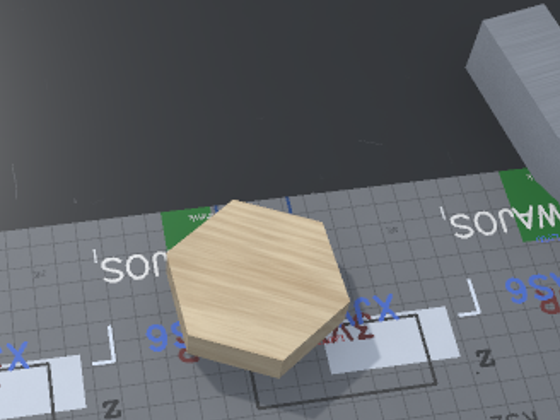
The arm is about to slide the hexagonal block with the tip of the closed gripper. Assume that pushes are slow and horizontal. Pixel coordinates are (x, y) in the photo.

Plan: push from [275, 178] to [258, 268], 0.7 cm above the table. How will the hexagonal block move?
It slides along with almost no turn.
